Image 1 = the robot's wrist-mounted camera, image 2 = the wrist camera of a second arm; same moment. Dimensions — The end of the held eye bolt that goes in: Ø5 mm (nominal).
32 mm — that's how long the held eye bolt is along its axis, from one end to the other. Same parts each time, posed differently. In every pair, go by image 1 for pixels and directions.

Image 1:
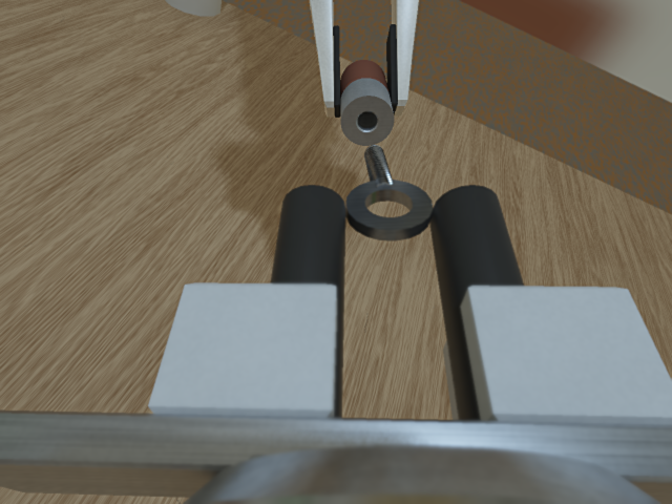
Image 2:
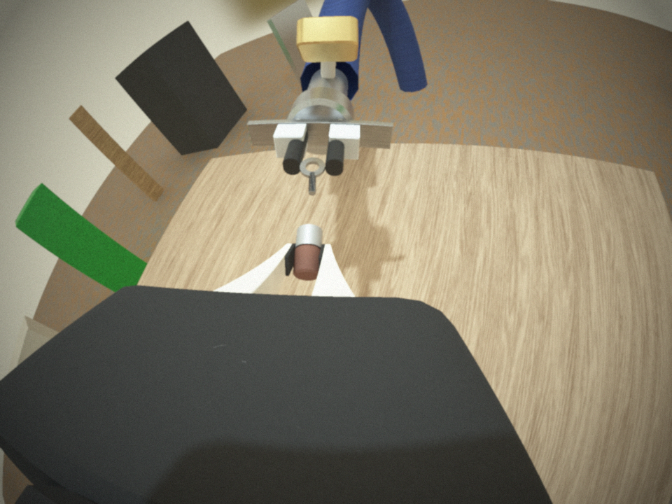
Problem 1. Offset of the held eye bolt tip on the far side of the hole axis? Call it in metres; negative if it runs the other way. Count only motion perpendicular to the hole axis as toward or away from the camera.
-0.0045
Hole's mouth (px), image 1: [367, 121]

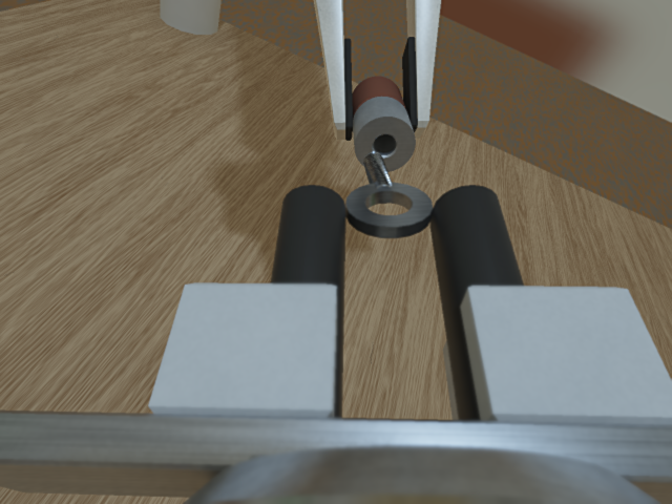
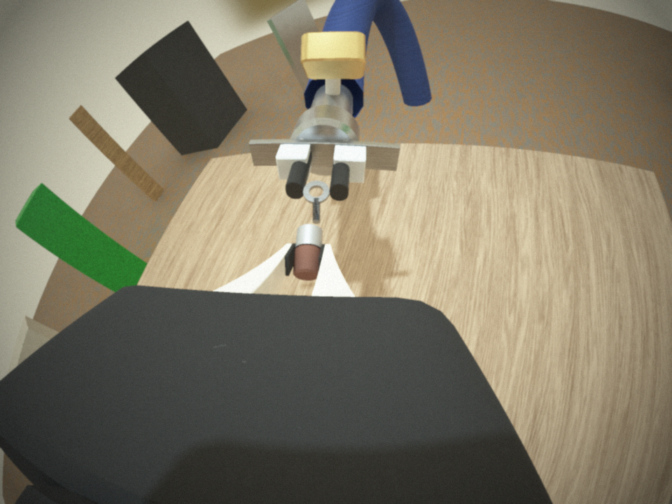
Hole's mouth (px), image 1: [384, 145]

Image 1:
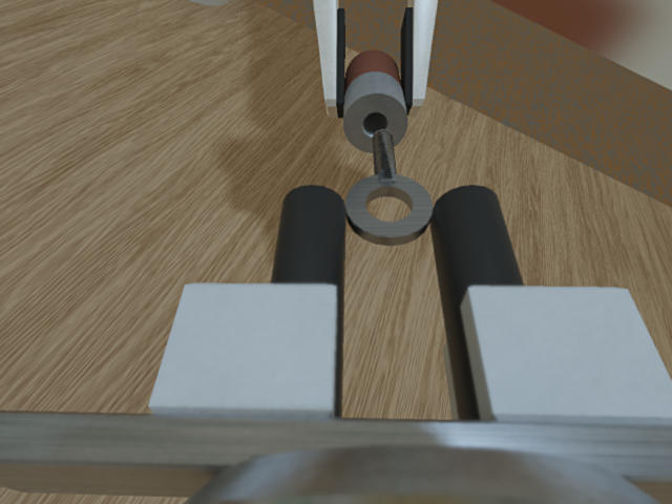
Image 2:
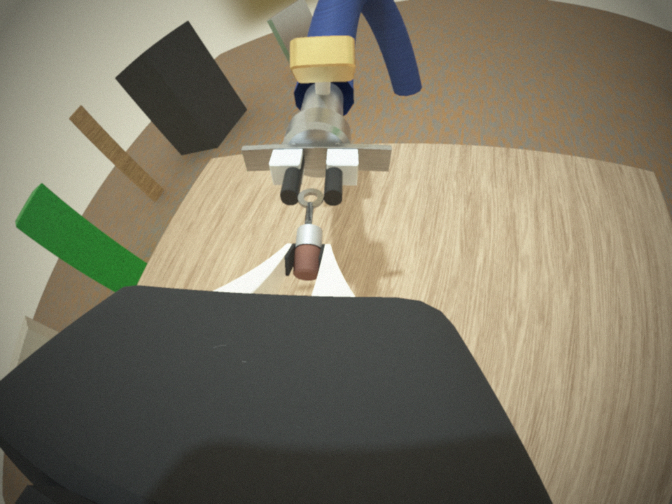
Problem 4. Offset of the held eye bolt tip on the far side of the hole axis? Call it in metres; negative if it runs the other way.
0.0004
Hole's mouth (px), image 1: [375, 124]

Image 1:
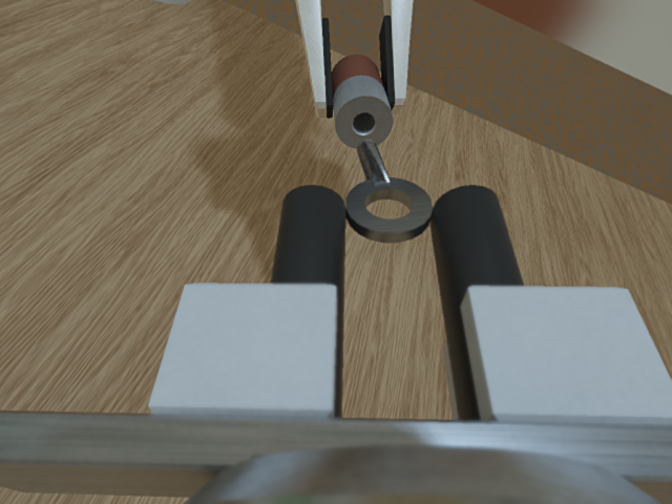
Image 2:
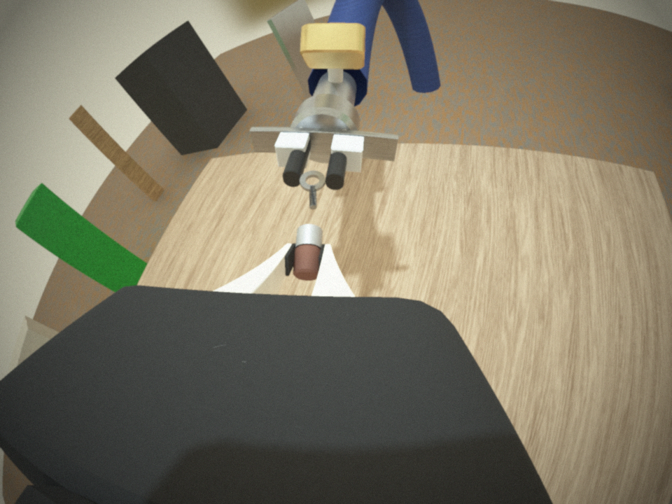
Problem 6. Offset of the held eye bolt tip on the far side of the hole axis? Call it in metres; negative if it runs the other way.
-0.0026
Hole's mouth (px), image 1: [364, 124]
